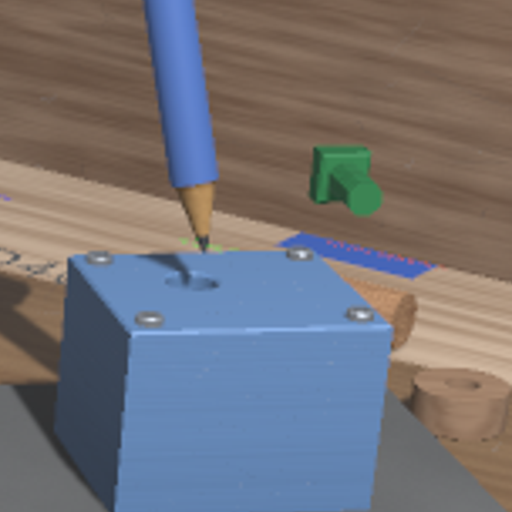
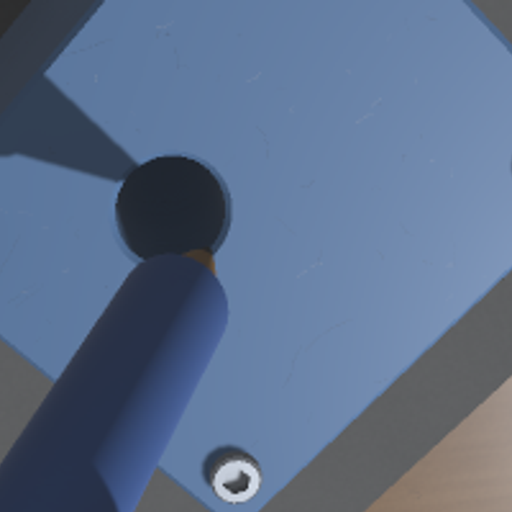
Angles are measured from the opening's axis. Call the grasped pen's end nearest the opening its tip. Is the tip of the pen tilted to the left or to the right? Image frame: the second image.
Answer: The tip is tilted to the right.
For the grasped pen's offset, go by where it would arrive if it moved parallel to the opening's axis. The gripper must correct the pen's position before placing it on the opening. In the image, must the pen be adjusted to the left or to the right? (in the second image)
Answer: To the left
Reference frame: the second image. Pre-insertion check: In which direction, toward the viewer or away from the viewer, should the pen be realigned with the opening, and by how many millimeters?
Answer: Toward the viewer, 2.1 mm
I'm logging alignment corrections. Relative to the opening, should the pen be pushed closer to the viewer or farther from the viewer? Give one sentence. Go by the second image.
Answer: It should be pushed closer to the viewer.
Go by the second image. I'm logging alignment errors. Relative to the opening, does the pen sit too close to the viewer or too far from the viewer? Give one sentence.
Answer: It sits too far from the viewer.
